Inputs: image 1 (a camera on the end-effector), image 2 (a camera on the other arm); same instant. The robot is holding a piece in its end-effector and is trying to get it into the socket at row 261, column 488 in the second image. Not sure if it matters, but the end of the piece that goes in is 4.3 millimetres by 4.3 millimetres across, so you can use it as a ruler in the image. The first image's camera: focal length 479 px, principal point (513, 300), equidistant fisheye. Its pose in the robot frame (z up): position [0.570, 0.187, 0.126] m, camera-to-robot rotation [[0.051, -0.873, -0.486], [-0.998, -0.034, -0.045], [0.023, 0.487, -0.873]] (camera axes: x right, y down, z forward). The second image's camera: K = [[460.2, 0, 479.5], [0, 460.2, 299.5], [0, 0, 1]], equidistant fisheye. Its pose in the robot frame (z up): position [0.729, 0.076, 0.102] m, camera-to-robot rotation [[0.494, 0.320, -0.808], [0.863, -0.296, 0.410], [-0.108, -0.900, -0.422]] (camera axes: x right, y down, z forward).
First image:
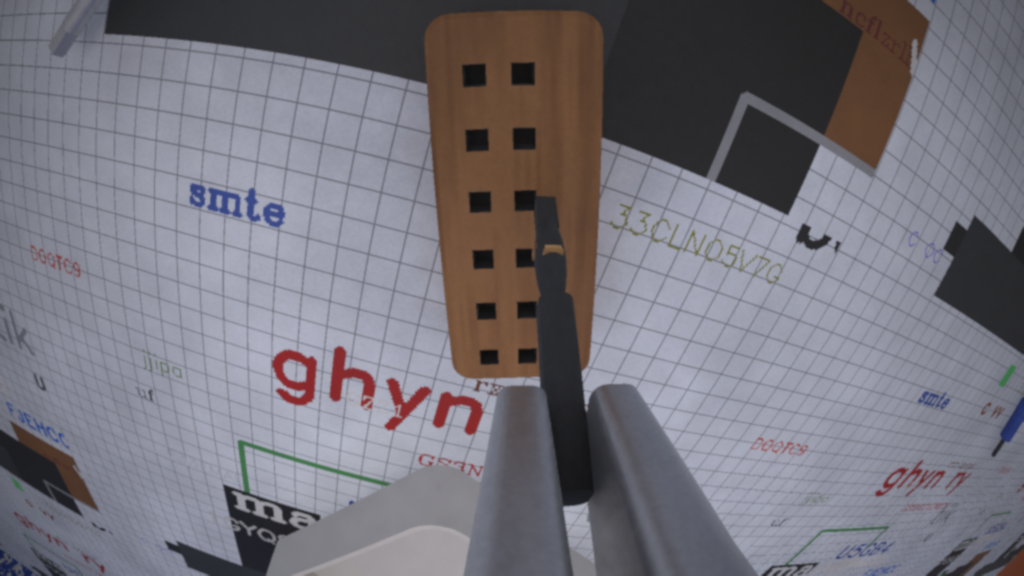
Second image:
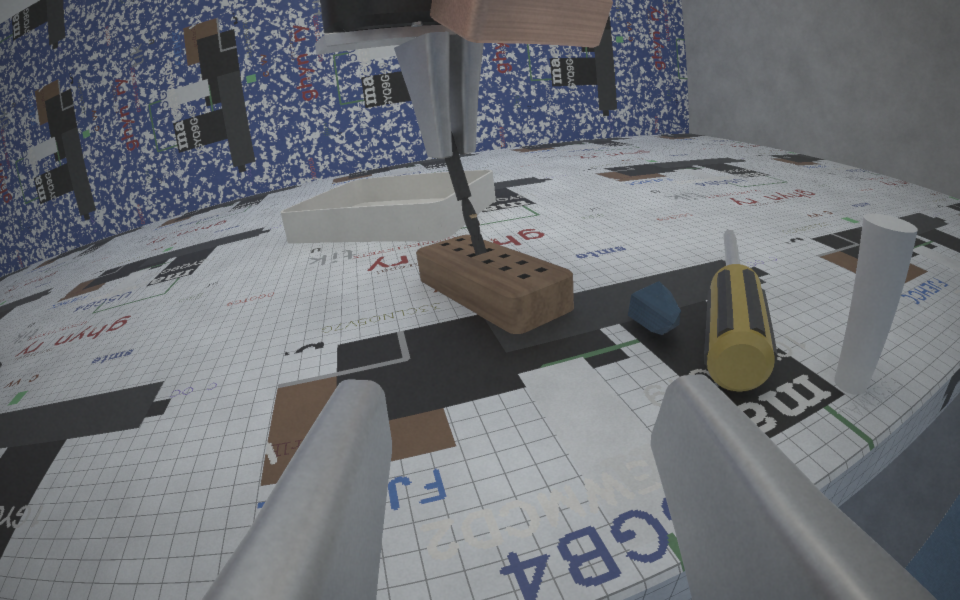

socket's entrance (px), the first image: (525, 200)
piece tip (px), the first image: (544, 203)
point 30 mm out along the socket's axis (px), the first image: (533, 252)
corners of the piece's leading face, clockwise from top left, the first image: (535, 195), (555, 196), (553, 211), (533, 210)
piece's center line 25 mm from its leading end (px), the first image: (552, 290)
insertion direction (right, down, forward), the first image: [-0.02, -0.49, 0.87]
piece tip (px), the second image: (481, 254)
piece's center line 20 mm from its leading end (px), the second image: (469, 215)
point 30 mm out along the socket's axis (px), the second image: (481, 203)
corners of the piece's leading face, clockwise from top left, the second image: (475, 255), (483, 253), (487, 252), (479, 254)
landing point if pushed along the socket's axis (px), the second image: (482, 264)
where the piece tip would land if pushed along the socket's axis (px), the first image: (542, 196)
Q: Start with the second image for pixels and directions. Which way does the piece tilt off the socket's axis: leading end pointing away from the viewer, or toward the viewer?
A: toward
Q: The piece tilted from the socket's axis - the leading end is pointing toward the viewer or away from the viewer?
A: toward
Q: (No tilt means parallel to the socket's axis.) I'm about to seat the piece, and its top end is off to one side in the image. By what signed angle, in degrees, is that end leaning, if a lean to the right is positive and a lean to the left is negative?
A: -10.4°
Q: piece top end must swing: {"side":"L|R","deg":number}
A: {"side":"R","deg":10.4}
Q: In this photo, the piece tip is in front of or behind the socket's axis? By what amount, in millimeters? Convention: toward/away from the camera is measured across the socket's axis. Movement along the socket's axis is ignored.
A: 2.9 mm in front
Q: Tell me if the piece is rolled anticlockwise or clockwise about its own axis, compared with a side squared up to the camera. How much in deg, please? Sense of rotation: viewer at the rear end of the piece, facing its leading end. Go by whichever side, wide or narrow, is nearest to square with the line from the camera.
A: Unclear from this view: probably between 12.0 degrees clockwise and 41.0 degrees anticlockwise. A closer look or another angle would help.
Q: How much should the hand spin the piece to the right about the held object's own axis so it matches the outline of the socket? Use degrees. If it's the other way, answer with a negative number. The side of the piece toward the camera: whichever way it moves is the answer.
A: 4.7
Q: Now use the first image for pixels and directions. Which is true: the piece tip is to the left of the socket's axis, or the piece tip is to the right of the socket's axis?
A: right
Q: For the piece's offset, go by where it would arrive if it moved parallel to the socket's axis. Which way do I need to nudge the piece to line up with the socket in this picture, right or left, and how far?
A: Left, 4.0 mm
